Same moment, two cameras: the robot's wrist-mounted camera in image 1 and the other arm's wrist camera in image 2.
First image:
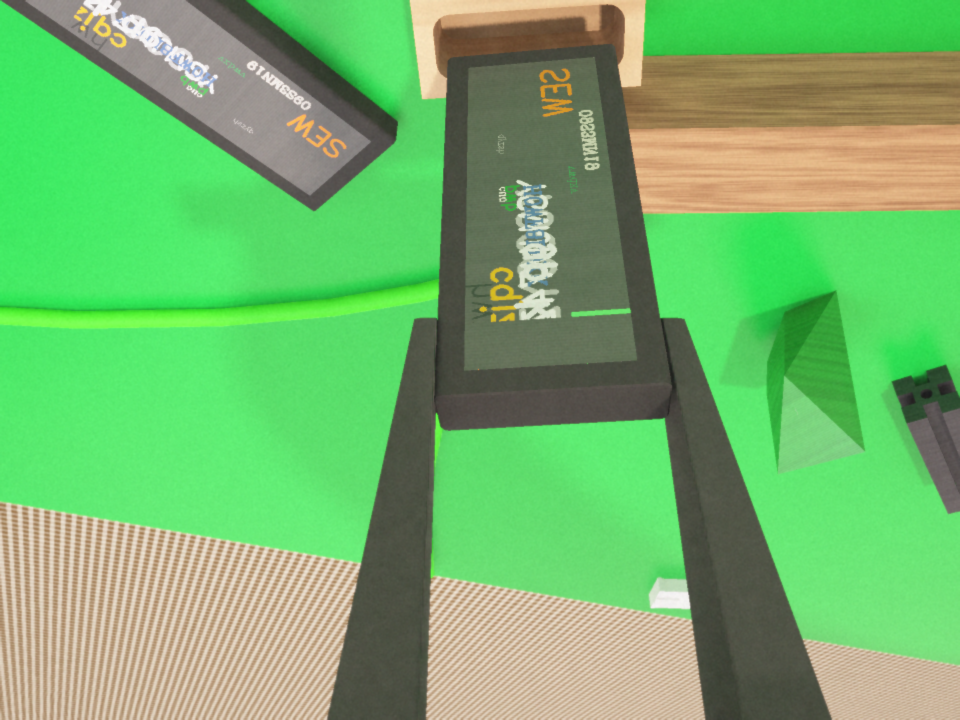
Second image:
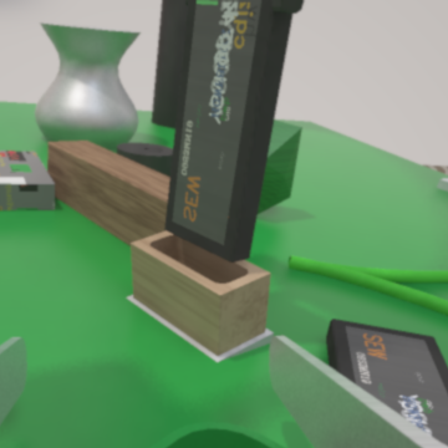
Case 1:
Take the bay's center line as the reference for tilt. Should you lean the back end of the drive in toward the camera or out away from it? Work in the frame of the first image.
toward
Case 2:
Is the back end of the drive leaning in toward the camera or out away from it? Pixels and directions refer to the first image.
away
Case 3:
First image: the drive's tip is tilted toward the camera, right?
yes
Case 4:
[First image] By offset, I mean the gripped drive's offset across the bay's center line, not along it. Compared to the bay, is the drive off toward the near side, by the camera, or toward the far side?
Toward the far side, 4.3 mm.
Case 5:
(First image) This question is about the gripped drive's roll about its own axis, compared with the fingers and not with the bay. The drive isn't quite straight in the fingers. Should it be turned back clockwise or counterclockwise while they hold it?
It should be turned back clockwise, 6 degrees.
